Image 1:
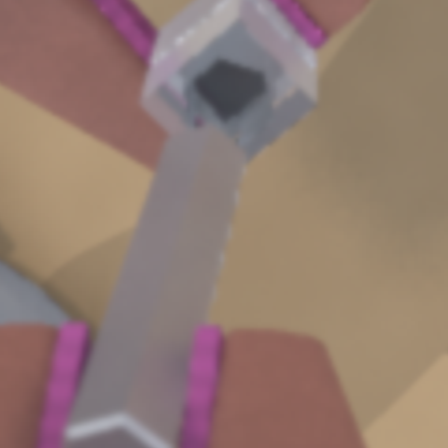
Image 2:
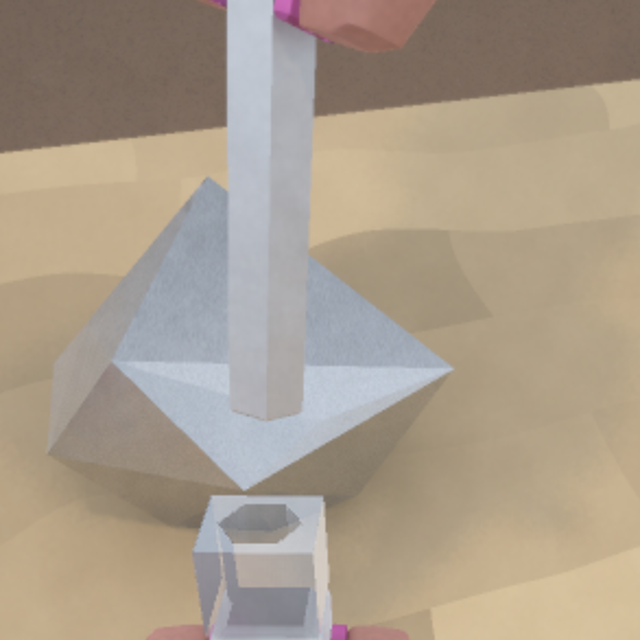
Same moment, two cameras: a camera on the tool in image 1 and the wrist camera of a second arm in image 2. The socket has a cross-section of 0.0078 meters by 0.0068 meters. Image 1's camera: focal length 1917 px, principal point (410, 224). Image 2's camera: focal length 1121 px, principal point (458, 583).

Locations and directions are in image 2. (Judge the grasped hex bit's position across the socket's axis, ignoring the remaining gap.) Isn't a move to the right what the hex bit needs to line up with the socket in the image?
No
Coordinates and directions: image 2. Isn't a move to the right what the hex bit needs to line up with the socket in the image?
No
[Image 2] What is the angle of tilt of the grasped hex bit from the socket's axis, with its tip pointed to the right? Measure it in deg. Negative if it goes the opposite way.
-6
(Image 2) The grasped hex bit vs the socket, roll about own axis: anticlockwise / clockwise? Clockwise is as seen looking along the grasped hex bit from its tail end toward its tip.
Clockwise
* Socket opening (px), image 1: (228, 104)
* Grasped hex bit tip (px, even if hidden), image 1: (204, 163)
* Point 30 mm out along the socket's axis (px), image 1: (211, 238)
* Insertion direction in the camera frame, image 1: [-0.05, -0.36, 0.93]
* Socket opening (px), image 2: (260, 523)
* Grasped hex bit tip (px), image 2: (265, 405)
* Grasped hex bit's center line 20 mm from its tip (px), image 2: (269, 163)
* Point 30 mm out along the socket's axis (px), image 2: (223, 190)
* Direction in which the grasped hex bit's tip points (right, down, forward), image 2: [-0.11, 0.81, 0.57]
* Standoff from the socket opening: 12.1 mm
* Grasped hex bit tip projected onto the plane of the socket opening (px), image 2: (277, 524)
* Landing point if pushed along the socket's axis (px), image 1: (211, 114)
